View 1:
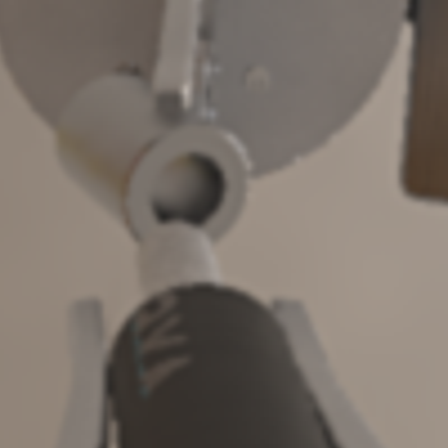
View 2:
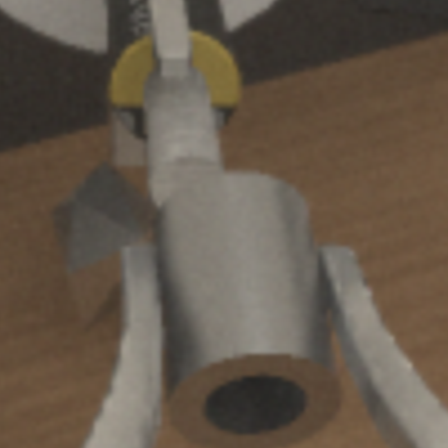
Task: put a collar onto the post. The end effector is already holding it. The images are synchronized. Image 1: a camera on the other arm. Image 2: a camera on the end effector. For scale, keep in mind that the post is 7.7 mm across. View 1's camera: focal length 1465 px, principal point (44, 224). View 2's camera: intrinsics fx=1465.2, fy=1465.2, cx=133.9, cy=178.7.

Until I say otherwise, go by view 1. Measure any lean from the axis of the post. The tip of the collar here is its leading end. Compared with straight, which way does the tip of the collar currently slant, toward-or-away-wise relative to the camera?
Away from the camera
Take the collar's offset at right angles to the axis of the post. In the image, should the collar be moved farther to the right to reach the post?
No
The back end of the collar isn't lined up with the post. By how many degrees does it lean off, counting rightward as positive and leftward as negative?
-19°
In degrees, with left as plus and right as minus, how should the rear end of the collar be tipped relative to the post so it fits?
-19°
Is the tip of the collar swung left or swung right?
It's swung right.
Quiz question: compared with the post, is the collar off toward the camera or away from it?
Toward it
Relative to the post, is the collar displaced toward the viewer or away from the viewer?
Toward the viewer
